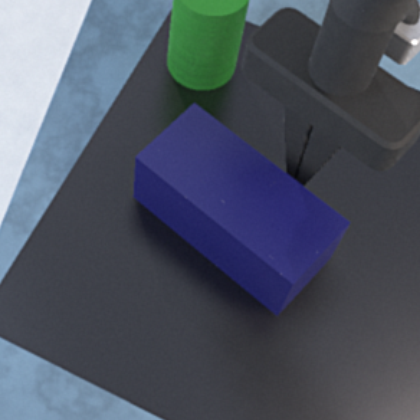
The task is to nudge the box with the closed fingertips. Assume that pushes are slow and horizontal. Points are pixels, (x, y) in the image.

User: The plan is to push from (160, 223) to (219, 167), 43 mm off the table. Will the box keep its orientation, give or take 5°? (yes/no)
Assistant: no
